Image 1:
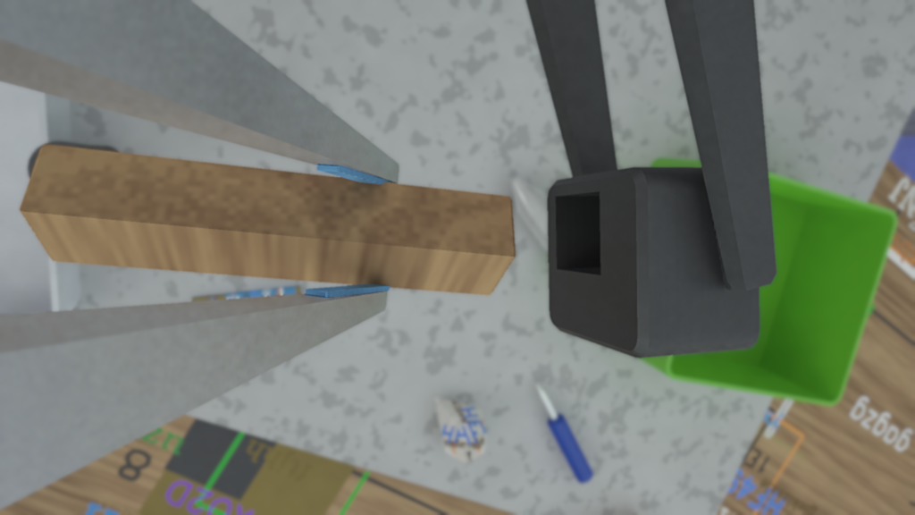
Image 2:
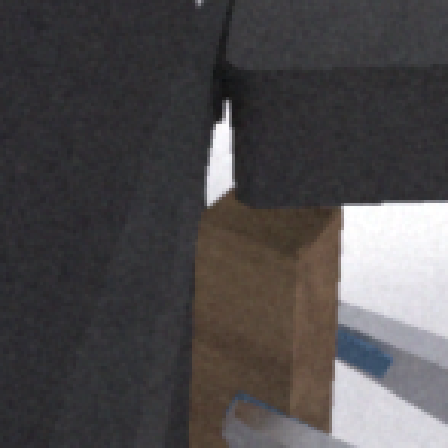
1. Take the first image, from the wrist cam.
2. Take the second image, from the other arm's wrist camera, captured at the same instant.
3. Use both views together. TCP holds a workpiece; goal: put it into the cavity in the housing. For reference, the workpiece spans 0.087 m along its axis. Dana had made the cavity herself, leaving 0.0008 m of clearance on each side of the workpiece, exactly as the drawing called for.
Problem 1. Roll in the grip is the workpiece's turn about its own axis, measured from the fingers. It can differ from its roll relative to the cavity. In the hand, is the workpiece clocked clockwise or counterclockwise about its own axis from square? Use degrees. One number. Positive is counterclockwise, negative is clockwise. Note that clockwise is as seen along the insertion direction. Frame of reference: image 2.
30
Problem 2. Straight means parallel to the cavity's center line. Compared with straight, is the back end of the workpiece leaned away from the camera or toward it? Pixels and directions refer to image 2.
Toward the camera
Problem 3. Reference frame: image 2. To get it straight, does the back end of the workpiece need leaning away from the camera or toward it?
Away from the camera
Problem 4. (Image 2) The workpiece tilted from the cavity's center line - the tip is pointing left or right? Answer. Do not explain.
Right
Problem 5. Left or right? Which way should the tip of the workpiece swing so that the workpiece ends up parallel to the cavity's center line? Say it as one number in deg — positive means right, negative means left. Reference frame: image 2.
-5
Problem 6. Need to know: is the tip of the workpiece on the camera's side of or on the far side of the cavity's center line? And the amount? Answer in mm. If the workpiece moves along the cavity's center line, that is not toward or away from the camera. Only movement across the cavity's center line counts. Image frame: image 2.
Far side, 3.5 mm
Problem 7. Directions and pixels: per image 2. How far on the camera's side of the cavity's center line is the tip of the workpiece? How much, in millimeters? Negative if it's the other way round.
-3.5
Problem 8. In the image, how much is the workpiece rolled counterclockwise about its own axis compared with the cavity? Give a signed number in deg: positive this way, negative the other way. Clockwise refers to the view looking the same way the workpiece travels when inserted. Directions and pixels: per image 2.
30
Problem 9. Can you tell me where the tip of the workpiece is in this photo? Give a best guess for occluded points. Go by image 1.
(502, 247)
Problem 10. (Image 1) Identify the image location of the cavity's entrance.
(576, 233)
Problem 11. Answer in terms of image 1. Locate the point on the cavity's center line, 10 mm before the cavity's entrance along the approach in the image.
(529, 234)
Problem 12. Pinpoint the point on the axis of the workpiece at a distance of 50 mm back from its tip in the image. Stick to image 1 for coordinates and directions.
(256, 224)
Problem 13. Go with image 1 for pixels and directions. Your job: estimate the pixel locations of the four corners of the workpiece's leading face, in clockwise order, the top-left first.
(512, 200), (516, 255), (492, 292), (490, 240)
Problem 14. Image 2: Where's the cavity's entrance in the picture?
(343, 155)
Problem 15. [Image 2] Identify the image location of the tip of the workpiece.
(272, 208)
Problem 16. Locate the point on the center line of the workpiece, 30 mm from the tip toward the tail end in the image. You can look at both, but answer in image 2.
(264, 378)
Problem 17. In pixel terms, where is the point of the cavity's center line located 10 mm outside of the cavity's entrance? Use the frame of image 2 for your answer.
(345, 210)
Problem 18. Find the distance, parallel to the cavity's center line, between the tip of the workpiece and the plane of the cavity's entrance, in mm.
11.7 mm
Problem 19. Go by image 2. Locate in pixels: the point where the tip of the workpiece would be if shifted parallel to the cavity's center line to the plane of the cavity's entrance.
(269, 145)
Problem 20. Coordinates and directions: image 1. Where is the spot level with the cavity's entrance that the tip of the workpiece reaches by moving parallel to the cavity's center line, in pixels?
(553, 245)
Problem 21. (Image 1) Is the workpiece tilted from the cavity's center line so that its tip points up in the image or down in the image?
Down
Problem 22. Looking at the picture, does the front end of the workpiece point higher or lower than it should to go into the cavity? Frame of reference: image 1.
lower
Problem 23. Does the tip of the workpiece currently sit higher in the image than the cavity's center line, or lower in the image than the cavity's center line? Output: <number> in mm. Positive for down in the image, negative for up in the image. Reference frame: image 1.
2.5
